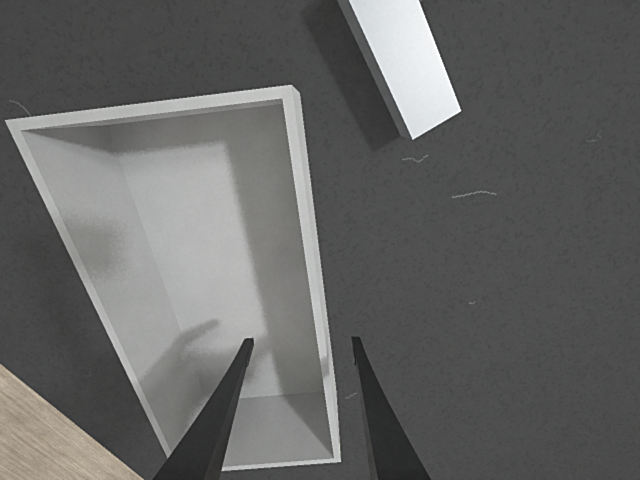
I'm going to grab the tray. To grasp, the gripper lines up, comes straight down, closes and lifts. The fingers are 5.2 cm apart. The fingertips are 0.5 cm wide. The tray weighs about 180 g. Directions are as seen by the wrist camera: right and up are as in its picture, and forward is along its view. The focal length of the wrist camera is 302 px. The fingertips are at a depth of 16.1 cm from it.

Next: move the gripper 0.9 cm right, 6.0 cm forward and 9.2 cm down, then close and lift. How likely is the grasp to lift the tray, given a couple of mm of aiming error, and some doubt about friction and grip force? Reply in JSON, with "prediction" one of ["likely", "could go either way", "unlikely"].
{"prediction": "unlikely"}

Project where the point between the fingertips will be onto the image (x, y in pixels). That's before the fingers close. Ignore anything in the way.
[319, 438]

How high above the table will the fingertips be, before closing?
2.9 cm

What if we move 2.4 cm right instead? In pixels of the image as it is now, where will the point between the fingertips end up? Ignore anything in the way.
[347, 340]

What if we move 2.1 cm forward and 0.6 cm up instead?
[304, 318]

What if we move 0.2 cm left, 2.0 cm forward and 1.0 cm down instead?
[301, 346]
